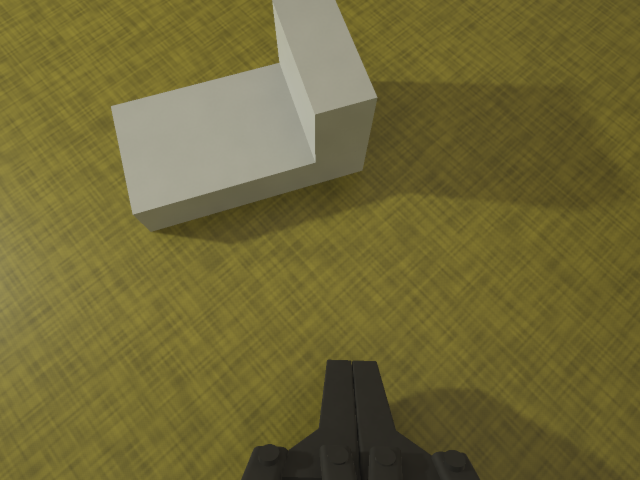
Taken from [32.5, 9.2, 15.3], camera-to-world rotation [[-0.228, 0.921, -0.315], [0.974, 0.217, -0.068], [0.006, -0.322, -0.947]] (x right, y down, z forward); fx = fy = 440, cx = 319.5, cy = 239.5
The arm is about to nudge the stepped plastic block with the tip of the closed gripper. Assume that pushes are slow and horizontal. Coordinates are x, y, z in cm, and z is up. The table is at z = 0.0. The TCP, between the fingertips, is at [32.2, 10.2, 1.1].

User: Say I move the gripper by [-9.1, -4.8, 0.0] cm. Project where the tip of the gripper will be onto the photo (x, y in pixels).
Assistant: [275, 110]

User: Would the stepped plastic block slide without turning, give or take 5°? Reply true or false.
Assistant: false
